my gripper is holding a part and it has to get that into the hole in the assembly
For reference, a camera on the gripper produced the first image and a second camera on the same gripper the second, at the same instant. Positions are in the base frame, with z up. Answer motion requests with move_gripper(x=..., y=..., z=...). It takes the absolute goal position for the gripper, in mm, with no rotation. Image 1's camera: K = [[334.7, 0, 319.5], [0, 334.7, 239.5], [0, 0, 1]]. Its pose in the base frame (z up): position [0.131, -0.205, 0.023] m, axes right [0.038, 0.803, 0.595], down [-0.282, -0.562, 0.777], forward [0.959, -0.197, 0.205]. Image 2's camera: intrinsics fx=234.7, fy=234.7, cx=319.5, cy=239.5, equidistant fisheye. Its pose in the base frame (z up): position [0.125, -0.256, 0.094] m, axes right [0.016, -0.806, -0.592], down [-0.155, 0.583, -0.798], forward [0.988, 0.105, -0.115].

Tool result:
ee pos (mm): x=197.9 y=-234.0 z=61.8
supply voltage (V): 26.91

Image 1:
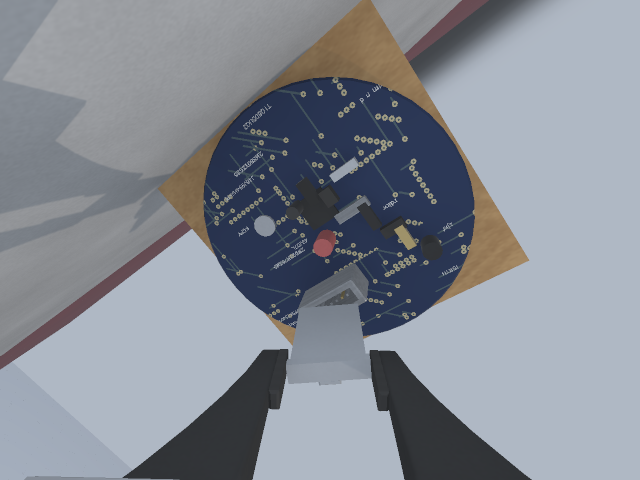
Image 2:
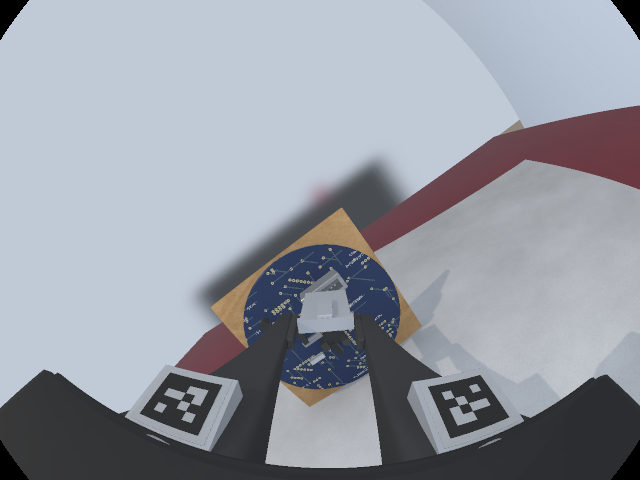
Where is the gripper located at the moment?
x=197.9 y=-234.0 z=61.8

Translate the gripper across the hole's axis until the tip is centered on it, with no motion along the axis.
move_gripper(x=197.9, y=-234.0, z=61.8)
